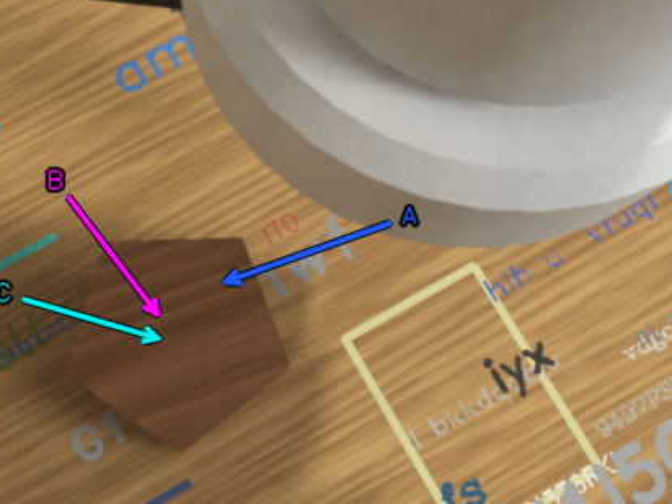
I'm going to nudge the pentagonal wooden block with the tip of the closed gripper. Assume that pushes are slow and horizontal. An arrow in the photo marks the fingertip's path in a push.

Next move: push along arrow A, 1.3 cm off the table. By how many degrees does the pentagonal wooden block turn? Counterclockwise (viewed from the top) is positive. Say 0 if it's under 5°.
20

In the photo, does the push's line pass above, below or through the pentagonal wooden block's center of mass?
Above it

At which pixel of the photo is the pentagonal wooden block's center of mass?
[177, 338]

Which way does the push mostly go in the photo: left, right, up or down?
left

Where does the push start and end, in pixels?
From [389, 223] to [225, 281]
